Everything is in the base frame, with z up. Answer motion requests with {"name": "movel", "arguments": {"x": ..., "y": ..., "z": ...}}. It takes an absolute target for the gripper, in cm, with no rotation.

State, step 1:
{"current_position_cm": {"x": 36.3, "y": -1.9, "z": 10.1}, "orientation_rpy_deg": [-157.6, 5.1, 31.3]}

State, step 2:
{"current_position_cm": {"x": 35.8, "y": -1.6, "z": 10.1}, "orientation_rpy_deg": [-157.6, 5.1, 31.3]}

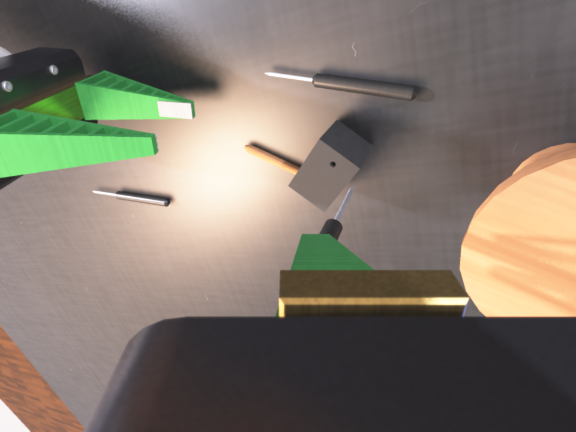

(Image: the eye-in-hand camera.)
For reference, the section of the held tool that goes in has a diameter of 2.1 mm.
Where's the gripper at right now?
{"x": 35.8, "y": -1.6, "z": 10.1}
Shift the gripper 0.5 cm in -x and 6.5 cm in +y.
{"name": "movel", "arguments": {"x": 35.3, "y": 4.9, "z": 10.1}}
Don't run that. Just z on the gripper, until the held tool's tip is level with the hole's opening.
{"name": "movel", "arguments": {"x": 35.8, "y": -1.6, "z": 7.8}}
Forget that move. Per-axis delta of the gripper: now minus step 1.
{"x": -0.5, "y": 0.3, "z": 0.0}
